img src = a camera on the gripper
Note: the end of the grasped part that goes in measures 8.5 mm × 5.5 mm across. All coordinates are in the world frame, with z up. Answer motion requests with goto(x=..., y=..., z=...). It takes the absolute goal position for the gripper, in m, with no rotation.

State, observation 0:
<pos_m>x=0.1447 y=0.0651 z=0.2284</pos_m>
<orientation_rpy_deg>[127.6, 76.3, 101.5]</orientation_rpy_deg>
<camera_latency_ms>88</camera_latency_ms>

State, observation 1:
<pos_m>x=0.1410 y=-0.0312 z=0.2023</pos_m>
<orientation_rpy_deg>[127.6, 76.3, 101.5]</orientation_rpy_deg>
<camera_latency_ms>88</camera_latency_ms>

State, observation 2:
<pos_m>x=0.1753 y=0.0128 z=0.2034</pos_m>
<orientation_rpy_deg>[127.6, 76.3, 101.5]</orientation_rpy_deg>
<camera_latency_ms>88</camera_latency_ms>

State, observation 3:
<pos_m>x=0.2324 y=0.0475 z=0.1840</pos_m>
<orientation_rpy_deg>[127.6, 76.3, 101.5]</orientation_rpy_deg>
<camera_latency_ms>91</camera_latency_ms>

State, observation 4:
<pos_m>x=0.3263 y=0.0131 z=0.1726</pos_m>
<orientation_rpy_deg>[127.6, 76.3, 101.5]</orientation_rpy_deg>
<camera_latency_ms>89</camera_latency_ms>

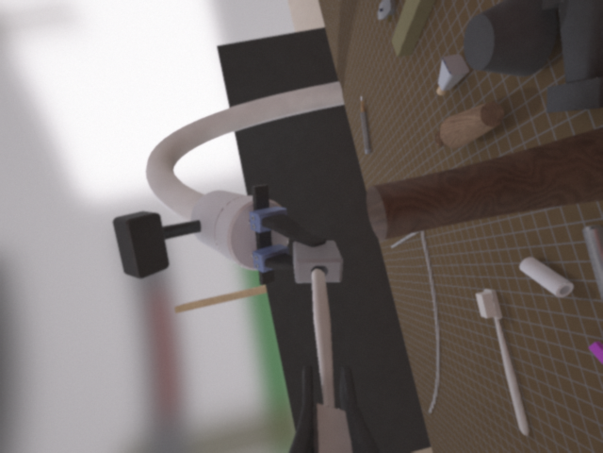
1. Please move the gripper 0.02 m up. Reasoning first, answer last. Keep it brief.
Now at x=0.3263 y=0.0131 z=0.1726
Move by x=0.0000 y=0.0000 z=0.0200
x: 0.3263 + 0.0000 = 0.3263
y: 0.0131 + 0.0000 = 0.0131
z: 0.1726 + 0.0200 = 0.1926
=> goto(x=0.3263, y=0.0131, z=0.1926)
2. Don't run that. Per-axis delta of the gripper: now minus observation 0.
x=0.1816 y=-0.0520 z=-0.0558
